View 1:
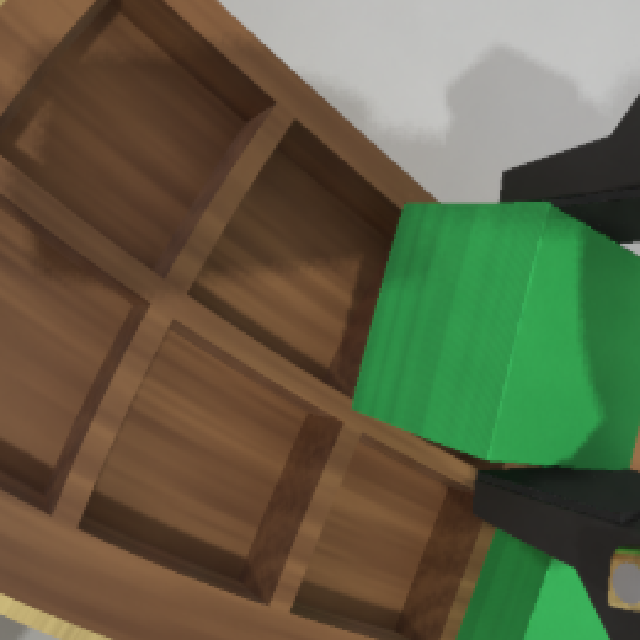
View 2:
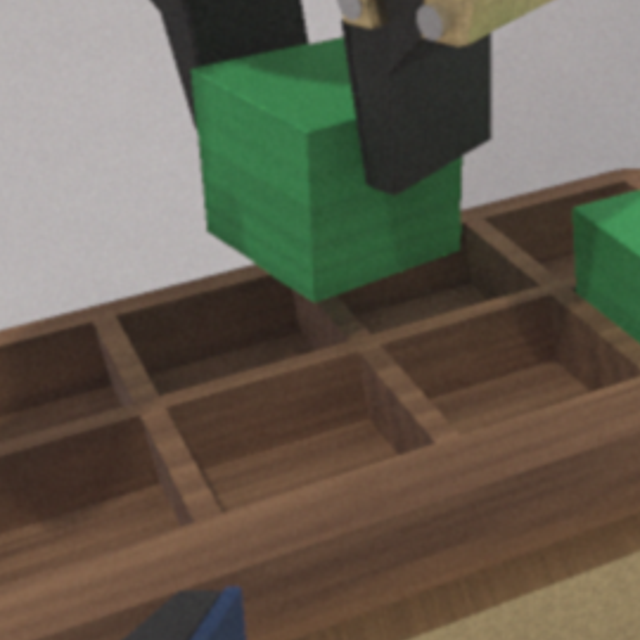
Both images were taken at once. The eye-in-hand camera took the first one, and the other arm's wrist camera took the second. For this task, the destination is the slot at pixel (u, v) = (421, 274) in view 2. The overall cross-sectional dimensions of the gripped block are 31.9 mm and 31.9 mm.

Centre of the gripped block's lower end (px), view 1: (451, 328)
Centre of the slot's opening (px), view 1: (472, 368)
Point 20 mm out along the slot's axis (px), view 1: (548, 373)
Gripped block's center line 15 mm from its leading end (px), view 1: (516, 340)
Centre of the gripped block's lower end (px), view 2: (333, 241)
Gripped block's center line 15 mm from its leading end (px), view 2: (331, 162)
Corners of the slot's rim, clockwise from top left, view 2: (308, 264), (464, 222), (540, 285), (371, 335)
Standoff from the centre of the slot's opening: 10.9 mm
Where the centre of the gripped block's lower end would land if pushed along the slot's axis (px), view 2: (342, 296)
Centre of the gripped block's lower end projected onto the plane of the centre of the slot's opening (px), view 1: (412, 328)

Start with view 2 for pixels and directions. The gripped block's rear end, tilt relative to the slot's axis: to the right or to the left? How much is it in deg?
7 degrees right

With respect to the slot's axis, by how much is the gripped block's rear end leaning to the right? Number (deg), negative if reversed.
7

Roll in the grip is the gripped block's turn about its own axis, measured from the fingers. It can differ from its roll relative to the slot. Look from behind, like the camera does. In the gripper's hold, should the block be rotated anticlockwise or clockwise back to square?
It should be rotated anticlockwise by 8 degrees.

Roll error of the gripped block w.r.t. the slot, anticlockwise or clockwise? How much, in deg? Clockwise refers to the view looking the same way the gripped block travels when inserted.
17 degrees anticlockwise

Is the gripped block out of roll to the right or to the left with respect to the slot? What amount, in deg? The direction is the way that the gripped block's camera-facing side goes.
17 degrees right

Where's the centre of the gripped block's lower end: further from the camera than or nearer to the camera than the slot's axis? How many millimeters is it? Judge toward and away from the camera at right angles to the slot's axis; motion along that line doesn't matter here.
5.0 mm nearer

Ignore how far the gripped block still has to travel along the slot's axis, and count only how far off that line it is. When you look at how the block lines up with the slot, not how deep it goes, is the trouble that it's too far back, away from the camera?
No

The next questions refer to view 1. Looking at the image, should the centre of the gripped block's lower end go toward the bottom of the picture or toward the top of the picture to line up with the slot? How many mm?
7.0 mm down

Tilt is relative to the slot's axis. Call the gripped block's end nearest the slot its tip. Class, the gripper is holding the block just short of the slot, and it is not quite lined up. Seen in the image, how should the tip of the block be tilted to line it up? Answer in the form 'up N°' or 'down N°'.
down 7°

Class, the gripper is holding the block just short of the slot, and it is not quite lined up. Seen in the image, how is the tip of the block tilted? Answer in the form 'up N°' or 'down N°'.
up 7°

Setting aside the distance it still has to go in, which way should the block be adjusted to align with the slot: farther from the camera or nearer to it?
Farther
